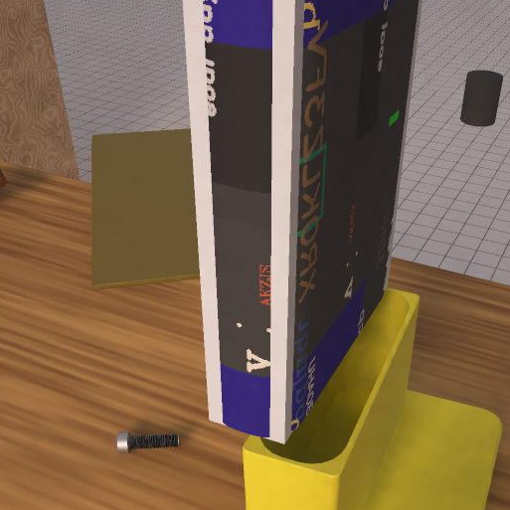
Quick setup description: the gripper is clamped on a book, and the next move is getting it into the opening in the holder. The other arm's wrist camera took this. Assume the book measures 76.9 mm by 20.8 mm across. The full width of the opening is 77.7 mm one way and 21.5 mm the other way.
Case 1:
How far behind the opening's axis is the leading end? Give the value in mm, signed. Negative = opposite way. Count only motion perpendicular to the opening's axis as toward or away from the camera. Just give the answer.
-2
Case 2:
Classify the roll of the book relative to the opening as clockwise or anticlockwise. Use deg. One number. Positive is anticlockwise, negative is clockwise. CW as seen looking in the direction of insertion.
-2
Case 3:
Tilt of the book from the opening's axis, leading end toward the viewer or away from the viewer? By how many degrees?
Toward, 2°
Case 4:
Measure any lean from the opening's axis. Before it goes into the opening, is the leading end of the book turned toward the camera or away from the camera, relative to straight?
toward
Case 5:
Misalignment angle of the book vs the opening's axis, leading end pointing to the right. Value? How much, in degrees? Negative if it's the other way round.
-1
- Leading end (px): (310, 344)
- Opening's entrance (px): (343, 361)
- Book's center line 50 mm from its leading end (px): (319, 160)
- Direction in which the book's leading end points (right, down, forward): [-0.05, 0.80, 0.60]
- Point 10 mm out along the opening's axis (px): (345, 331)
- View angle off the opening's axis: 51°
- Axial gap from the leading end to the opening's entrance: 7 mm
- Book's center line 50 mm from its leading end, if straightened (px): (314, 164)
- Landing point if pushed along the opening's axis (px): (309, 364)
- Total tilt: 3°
